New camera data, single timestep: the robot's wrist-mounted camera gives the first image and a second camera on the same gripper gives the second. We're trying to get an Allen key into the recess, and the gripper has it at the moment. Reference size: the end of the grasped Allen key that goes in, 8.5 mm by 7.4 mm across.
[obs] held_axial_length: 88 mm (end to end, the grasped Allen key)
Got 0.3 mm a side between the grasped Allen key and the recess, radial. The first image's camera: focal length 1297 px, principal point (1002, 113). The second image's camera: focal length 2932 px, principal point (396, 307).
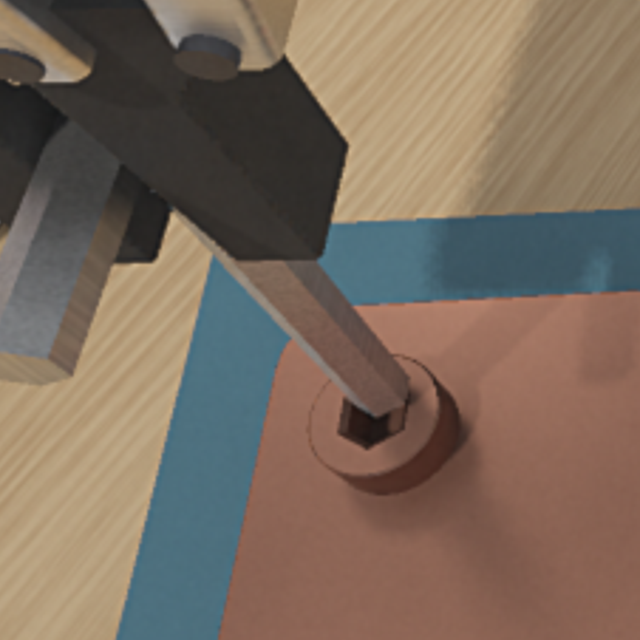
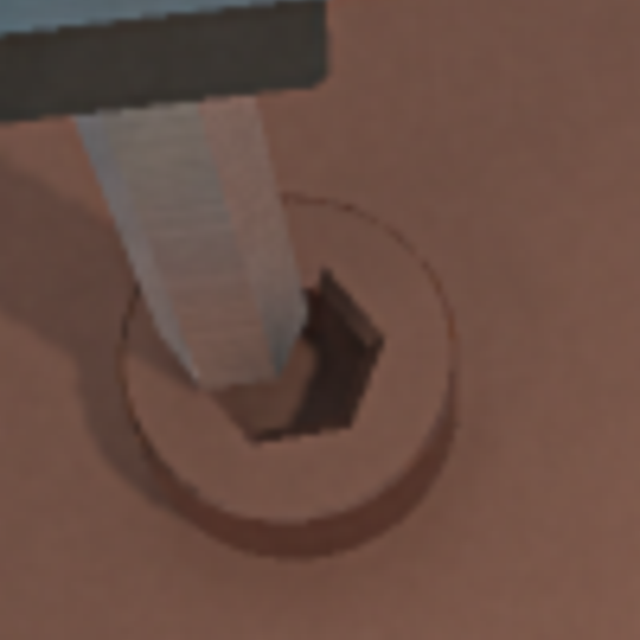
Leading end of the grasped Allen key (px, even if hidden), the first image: (383, 392)
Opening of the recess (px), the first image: (373, 413)
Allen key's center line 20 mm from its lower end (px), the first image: (339, 341)
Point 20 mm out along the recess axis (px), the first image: (322, 368)
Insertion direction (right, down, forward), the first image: [-0.05, 0.51, 0.86]
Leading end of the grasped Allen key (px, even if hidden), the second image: (234, 326)
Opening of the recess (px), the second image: (287, 353)
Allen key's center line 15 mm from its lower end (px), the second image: (205, 234)
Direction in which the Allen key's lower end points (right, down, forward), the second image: [0.05, 0.33, 0.94]
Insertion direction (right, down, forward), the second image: [0.02, 0.30, 0.95]
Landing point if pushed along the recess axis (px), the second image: (236, 334)
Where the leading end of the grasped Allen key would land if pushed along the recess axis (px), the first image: (387, 395)
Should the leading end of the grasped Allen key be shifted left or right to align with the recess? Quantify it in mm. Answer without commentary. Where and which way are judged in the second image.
Right, 2.6 mm
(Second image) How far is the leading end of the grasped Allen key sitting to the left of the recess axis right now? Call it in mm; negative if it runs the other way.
2.6
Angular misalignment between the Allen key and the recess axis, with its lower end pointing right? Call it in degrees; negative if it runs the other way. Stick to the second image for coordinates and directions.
2
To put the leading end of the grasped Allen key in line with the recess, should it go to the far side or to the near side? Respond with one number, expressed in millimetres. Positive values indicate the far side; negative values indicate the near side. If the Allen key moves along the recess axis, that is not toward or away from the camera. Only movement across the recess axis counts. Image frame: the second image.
-1.8
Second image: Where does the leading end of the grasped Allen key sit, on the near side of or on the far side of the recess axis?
Far side
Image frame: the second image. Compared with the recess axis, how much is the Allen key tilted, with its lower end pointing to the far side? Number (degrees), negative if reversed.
-2
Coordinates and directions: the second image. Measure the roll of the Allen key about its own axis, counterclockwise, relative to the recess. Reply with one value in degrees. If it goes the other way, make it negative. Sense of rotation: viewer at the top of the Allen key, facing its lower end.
-2
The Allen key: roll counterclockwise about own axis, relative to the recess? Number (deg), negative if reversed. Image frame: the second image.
-2
